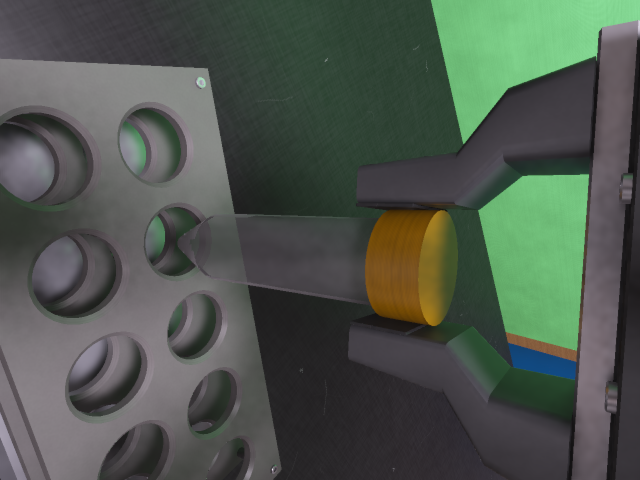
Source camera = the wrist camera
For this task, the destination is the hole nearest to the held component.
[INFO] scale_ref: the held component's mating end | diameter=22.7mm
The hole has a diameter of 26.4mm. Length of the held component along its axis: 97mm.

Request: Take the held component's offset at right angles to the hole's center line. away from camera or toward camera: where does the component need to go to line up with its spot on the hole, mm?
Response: away from camera, 0.9 mm

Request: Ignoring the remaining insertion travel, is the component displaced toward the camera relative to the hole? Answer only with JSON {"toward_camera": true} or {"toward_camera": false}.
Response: {"toward_camera": true}
